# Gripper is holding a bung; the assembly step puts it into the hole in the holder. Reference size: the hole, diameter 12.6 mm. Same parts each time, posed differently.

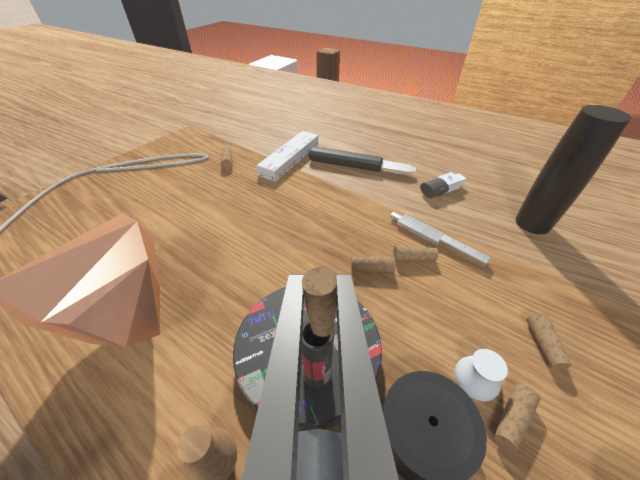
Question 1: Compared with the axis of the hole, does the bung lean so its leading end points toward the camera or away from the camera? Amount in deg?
0°
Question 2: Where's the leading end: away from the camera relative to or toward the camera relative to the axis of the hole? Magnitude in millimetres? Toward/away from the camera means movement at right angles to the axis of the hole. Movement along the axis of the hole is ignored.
Away, 0.2 mm
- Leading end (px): [322, 325]
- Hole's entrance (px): [316, 333]
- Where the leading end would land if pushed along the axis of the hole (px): [322, 332]

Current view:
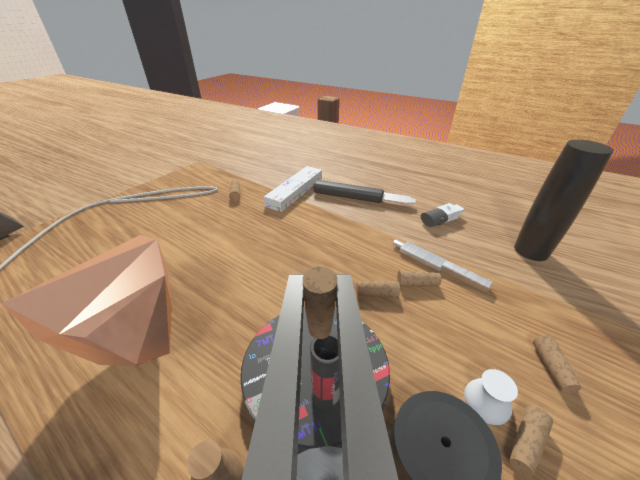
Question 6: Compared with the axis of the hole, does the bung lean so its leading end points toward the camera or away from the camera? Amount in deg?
Away, 3°
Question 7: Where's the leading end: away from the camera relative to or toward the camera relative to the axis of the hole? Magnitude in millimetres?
Away, 0.2 mm
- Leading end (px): [319, 328]
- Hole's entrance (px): [327, 347]
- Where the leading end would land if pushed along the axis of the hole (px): [319, 346]

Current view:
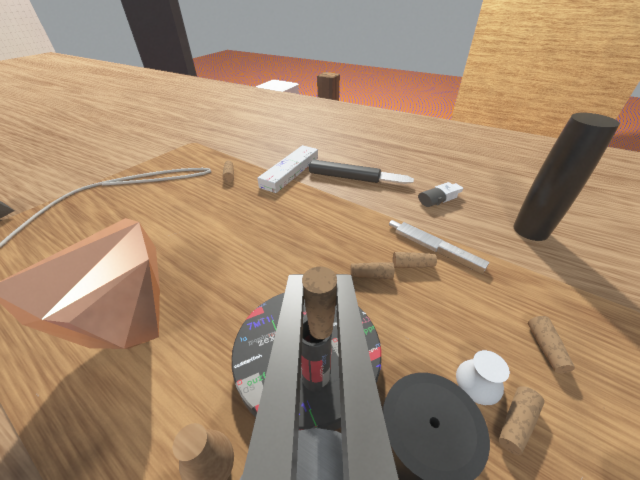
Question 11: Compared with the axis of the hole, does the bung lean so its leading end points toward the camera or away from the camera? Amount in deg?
0°
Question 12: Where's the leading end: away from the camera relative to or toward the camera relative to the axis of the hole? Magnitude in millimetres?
Toward, 2.6 mm
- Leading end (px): [321, 328]
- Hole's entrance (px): [314, 330]
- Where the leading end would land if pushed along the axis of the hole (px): [321, 335]

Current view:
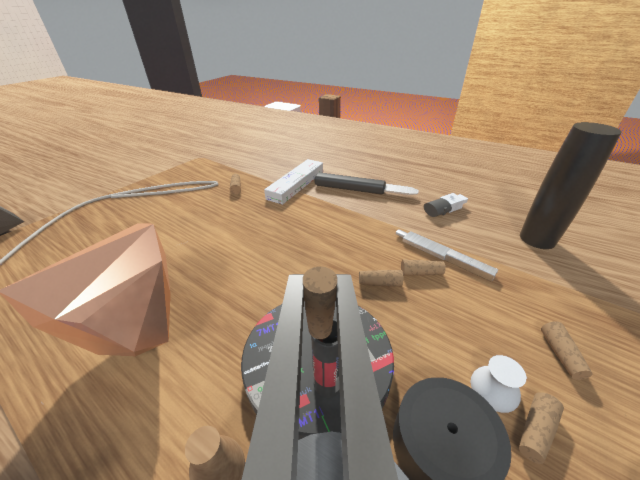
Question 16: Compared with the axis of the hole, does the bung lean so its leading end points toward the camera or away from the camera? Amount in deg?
Away, 4°
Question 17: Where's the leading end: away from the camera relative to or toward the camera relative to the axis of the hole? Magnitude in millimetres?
Toward, 1.8 mm
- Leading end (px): [319, 328]
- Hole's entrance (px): [328, 331]
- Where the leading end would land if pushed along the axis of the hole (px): [320, 334]

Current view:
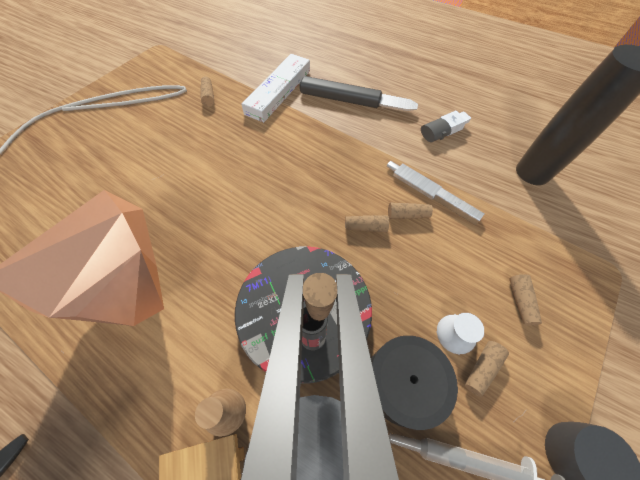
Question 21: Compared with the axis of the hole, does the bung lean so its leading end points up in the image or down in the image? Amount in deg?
Up, 3°
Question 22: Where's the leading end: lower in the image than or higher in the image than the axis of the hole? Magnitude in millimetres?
Higher, 1.6 mm
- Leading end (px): [319, 309]
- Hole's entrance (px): [311, 318]
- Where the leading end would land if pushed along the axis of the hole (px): [319, 314]

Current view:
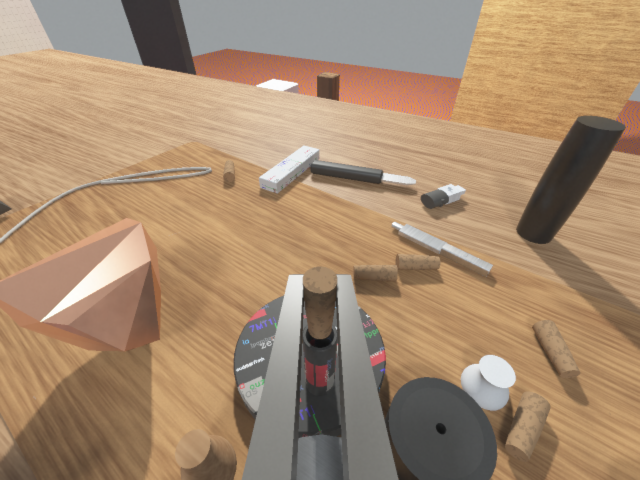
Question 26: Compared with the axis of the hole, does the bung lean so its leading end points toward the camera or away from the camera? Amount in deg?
0°
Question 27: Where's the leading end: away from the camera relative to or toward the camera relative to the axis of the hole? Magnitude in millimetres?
0.0 mm
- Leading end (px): [319, 328]
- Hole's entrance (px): [319, 334]
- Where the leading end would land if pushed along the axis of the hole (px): [319, 334]

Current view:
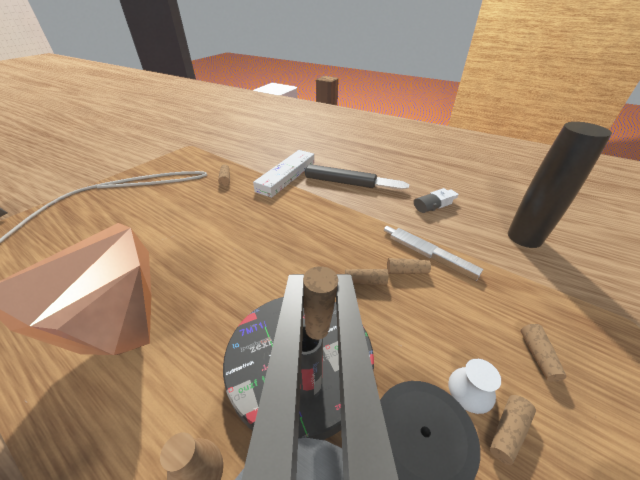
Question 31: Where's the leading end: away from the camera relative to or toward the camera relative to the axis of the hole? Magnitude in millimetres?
Toward, 0.4 mm
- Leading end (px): [317, 329]
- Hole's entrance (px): [305, 338]
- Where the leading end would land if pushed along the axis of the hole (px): [317, 339]

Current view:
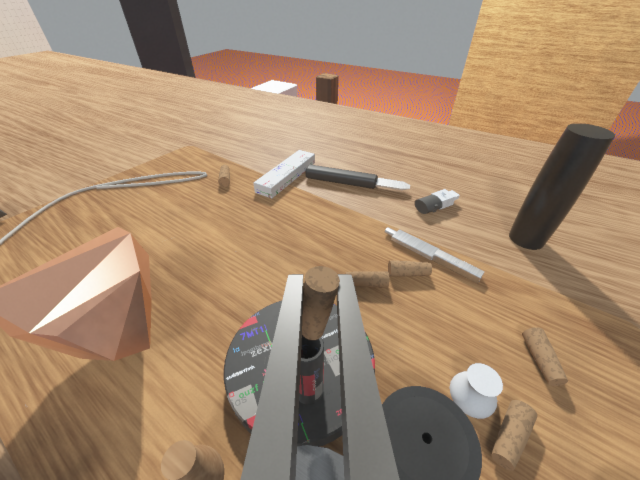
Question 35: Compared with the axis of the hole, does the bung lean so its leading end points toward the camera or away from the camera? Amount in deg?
Toward, 1°
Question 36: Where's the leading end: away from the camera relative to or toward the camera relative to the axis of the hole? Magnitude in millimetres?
Away, 1.5 mm
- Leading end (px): [312, 329]
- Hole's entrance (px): [306, 345]
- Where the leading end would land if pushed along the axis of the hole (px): [312, 341]
